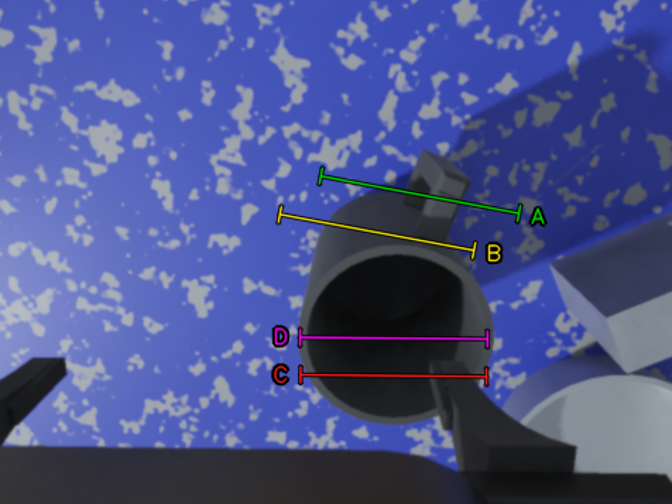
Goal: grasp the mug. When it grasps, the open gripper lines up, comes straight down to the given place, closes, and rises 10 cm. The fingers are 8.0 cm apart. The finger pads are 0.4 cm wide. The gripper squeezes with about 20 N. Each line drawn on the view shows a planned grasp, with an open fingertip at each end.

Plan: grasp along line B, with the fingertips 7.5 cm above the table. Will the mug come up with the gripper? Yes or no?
Yes
